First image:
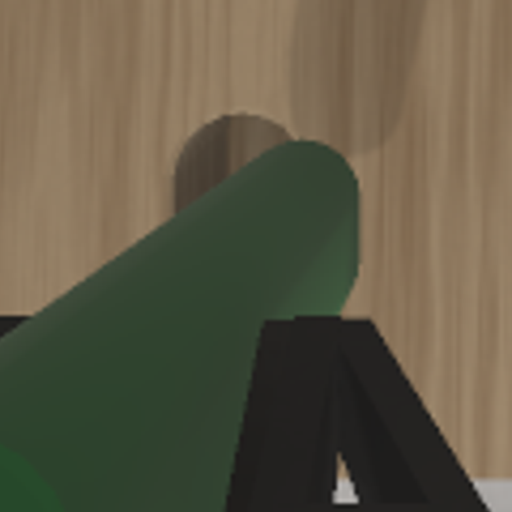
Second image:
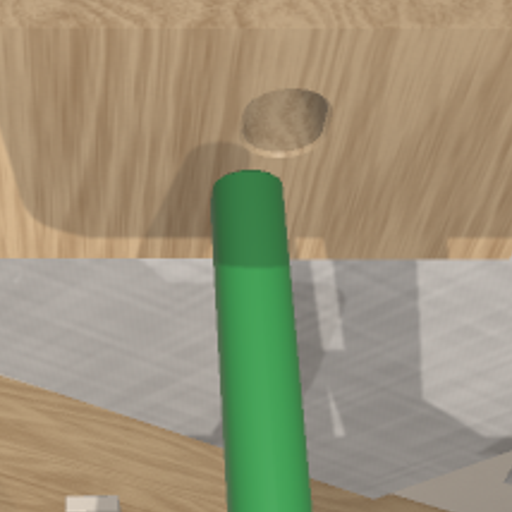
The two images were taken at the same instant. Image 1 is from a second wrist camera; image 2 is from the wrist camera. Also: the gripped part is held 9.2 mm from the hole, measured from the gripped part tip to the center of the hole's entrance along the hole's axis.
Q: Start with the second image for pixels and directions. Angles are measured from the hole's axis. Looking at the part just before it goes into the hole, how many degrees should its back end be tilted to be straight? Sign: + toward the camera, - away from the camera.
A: +3°

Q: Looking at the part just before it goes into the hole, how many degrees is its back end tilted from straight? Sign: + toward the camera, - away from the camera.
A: -3°

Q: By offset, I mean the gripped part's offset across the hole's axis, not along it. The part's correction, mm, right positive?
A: 5.2 mm

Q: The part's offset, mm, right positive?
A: -5.2 mm
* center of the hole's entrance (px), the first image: (239, 211)
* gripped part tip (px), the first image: (300, 230)
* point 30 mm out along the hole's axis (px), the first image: (160, 312)
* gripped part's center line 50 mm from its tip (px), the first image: (161, 392)
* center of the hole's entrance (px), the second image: (285, 124)
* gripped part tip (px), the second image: (245, 193)
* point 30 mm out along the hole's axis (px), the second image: (311, 363)
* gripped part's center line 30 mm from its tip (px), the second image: (265, 458)
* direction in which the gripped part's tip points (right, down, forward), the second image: [0.00, -0.83, 0.56]
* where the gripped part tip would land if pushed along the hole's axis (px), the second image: (240, 126)
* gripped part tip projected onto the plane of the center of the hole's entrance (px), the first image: (315, 205)

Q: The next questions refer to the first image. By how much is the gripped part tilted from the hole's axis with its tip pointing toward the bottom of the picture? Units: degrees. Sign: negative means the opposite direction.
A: 3

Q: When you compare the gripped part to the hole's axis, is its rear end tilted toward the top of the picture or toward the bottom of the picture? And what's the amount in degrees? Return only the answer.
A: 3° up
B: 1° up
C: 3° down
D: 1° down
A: A
